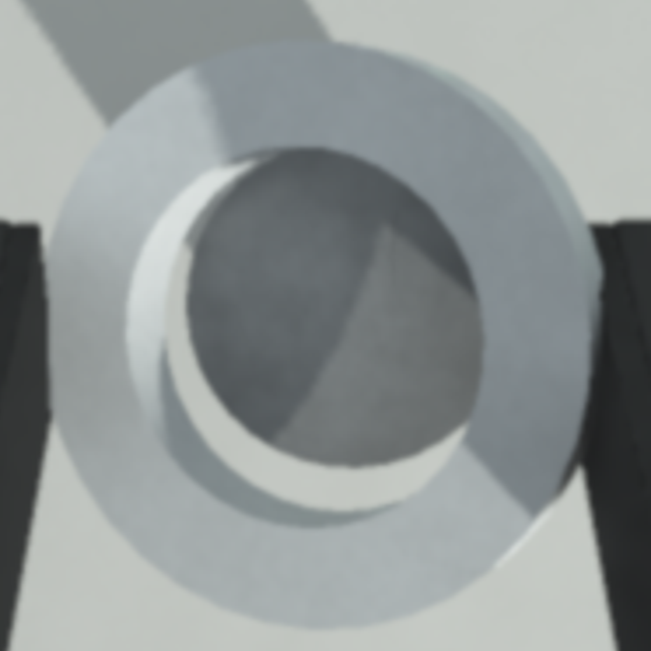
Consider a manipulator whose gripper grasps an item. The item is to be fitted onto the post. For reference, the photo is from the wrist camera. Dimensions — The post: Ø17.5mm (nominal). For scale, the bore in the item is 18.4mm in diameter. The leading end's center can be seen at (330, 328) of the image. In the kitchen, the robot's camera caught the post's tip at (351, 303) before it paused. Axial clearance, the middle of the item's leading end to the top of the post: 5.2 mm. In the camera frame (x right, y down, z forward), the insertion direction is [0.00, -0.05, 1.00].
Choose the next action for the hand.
Swing the item's back end 21.3° right, pivoting on its leading end. Shift the item 1.2 mm right and 0.9 mm up in the image. Then push it straight on.
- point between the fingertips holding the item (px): (312, 308)
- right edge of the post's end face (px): (518, 303)
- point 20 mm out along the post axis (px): (362, 335)
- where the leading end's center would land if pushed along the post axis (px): (329, 320)
